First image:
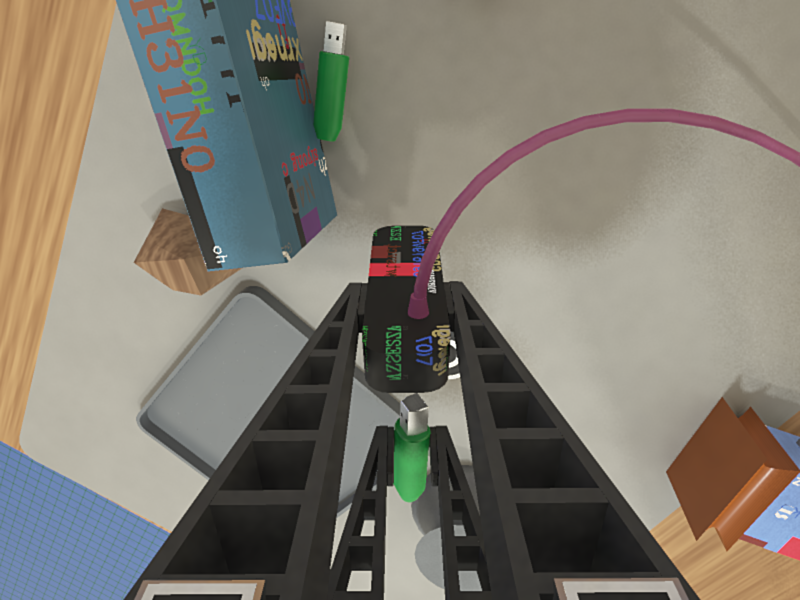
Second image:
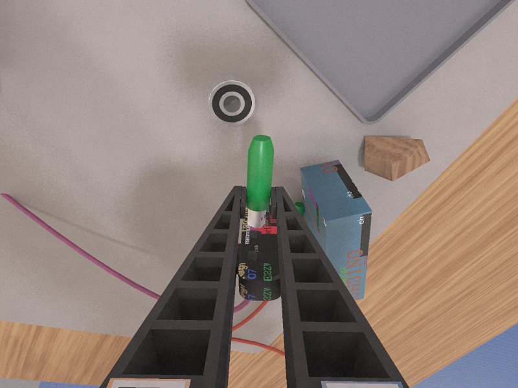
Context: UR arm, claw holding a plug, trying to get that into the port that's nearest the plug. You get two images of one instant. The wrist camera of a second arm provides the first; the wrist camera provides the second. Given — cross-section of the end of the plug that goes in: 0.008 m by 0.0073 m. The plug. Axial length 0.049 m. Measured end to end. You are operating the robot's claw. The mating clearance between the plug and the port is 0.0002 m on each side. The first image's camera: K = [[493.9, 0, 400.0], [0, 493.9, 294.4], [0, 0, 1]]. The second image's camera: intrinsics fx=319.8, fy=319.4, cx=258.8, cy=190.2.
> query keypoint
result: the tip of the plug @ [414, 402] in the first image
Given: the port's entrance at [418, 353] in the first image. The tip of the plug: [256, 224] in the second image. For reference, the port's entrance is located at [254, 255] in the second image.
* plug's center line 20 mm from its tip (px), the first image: [411, 442]
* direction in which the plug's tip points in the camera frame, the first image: [0.03, -0.84, -0.54]
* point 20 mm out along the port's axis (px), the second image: [254, 227]
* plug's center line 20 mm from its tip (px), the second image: [258, 192]
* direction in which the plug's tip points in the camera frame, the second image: [-0.05, 0.88, 0.48]
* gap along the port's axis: 2.2 cm
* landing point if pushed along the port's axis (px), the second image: [256, 255]
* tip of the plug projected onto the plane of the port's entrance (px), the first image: [414, 353]

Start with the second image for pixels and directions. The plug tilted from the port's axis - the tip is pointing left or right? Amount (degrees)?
3° left

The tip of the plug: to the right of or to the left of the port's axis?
right

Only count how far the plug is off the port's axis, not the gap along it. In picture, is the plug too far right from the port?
Yes

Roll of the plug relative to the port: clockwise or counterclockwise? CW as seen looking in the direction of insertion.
clockwise

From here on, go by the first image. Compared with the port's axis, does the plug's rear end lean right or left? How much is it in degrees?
3° left
